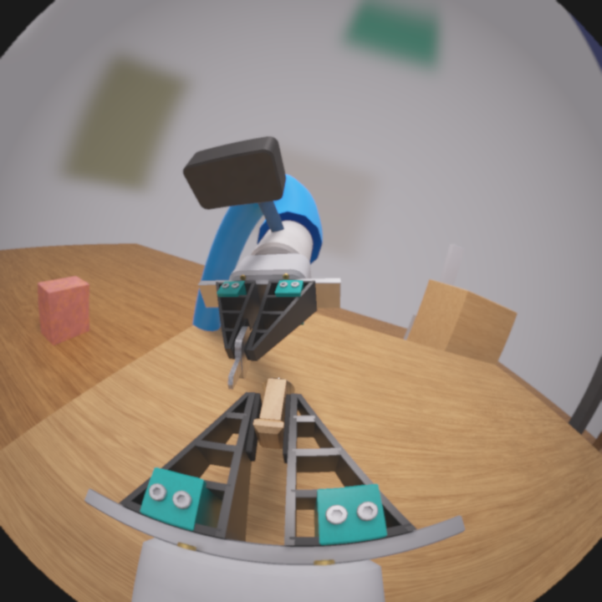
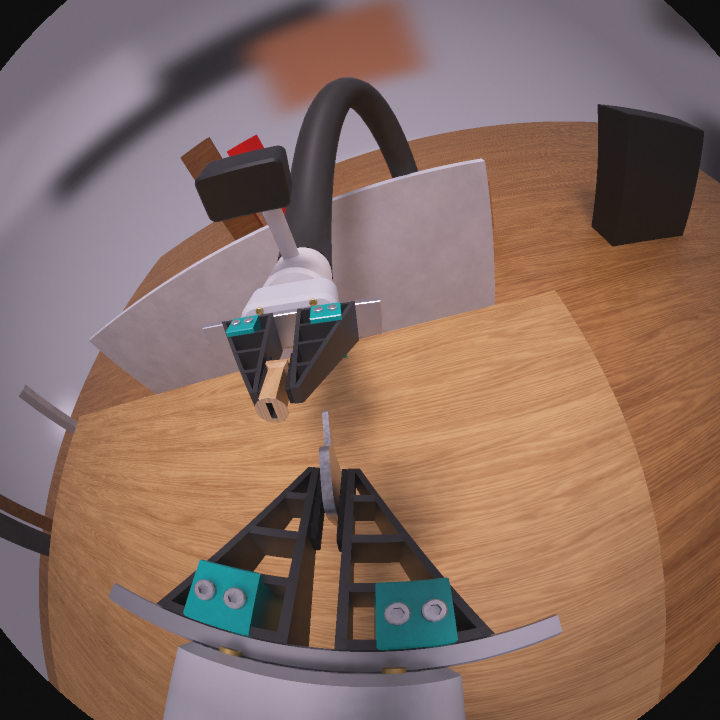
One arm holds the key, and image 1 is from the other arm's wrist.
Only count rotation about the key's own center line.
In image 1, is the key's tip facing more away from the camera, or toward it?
toward
